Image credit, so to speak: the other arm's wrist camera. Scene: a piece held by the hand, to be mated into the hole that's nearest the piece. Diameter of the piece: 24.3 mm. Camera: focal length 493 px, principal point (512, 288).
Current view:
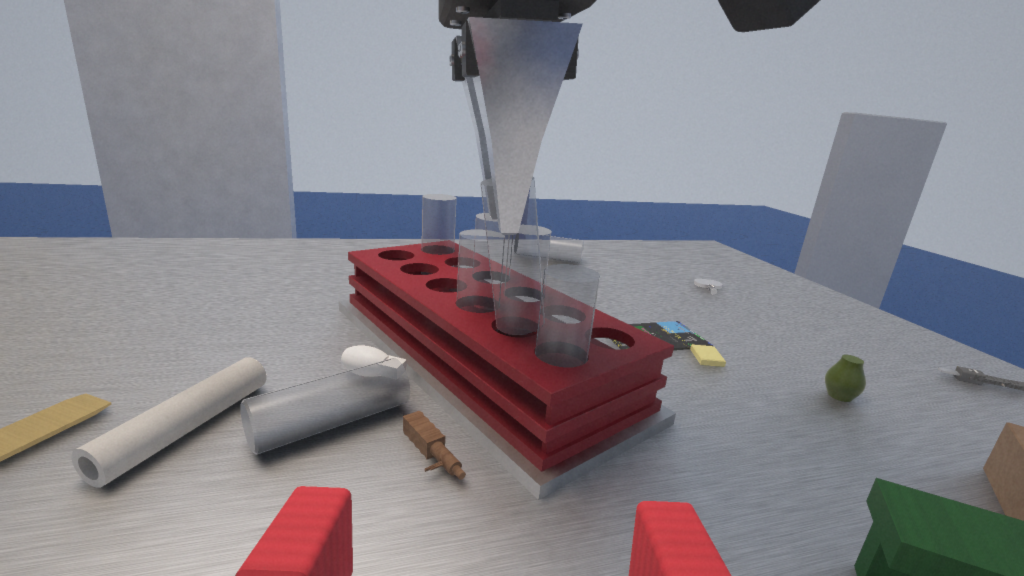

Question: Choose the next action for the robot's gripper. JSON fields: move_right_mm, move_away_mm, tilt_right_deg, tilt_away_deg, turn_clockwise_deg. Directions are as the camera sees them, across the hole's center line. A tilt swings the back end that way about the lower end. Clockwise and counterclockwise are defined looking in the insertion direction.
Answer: {"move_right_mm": -2.4, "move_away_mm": 4.3, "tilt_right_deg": 10, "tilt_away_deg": 2, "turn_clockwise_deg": 0}
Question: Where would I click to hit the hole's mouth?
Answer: (515, 326)
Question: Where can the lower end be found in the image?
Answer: (520, 324)
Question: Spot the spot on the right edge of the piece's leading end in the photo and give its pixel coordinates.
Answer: (542, 323)
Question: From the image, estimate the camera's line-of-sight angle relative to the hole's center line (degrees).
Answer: 65 degrees
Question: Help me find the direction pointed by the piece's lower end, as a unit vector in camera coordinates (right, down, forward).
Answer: [0.09, 0.92, 0.37]
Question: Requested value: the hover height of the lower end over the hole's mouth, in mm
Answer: 3 mm
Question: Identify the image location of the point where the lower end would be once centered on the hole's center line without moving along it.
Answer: (516, 320)
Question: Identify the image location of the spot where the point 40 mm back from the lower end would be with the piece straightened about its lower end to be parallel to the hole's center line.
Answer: (528, 247)
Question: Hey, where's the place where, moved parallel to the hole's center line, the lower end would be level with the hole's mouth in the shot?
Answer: (520, 330)
